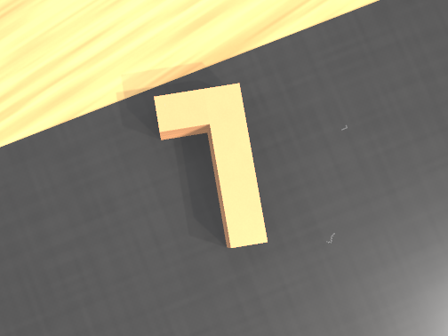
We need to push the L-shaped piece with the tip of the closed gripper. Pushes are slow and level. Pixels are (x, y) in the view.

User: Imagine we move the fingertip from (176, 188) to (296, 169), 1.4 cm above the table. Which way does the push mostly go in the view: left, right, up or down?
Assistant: right

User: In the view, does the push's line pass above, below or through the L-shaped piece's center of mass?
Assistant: Below it

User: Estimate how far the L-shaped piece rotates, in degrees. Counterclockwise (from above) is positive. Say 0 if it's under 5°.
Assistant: 52
